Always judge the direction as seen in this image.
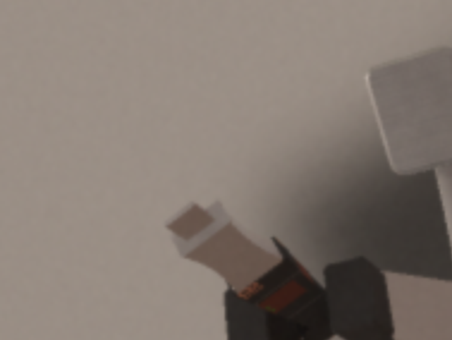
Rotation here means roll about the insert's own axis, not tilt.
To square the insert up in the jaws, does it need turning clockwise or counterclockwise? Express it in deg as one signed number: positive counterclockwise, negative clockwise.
-23

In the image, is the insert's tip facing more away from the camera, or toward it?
toward
